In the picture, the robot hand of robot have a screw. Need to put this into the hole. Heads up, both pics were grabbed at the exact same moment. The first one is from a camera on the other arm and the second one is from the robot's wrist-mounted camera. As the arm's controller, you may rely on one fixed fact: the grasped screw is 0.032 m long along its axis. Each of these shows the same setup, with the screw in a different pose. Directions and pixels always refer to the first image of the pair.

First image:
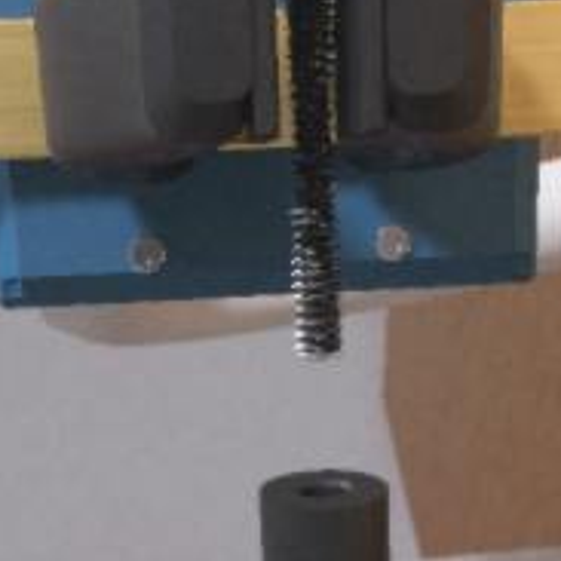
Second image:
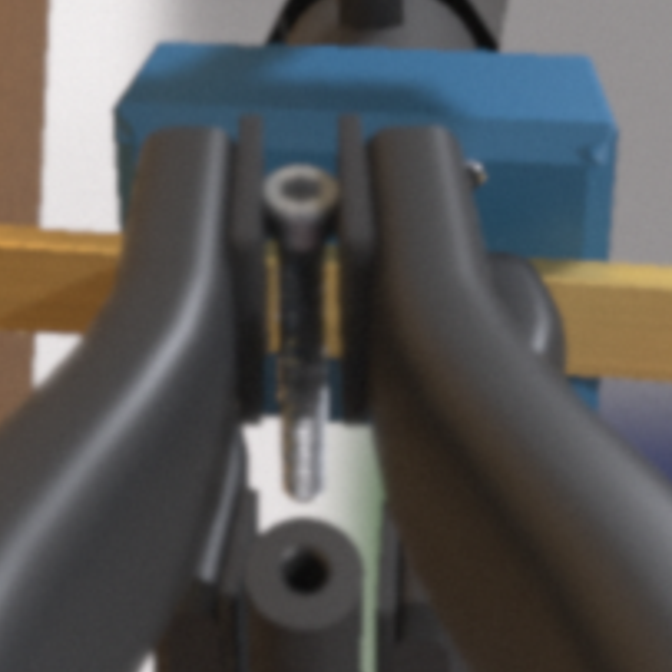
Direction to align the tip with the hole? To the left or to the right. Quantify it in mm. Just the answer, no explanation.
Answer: 0 mm

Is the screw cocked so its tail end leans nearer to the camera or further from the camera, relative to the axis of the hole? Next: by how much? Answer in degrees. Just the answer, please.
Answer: 0°
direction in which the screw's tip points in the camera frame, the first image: [0.04, 0.96, 0.28]
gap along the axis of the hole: 11 mm

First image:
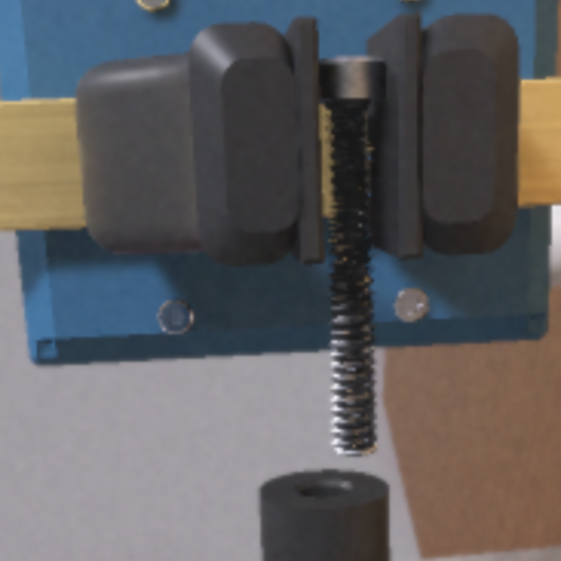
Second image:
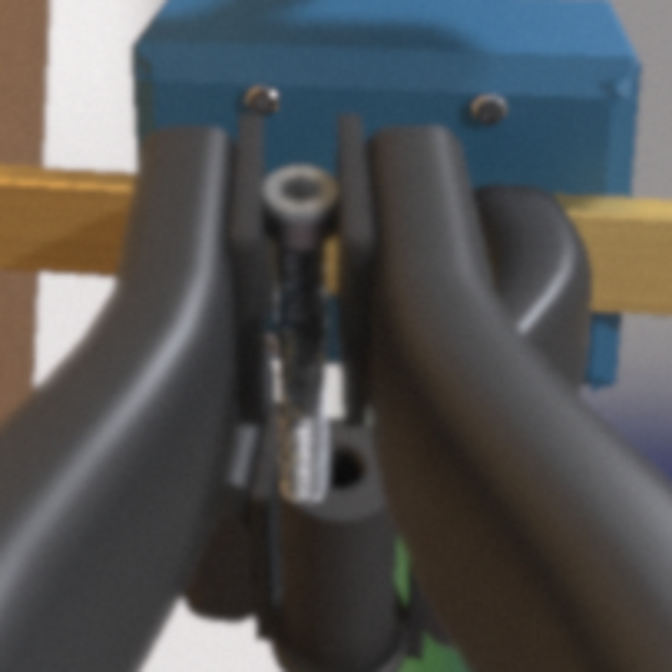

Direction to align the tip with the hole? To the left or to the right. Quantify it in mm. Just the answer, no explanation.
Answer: 3 mm left

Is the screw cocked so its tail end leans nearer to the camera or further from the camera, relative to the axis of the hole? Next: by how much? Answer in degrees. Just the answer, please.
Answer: 0°
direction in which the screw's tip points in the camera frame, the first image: [0.04, 0.96, 0.28]
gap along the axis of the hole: 2 mm
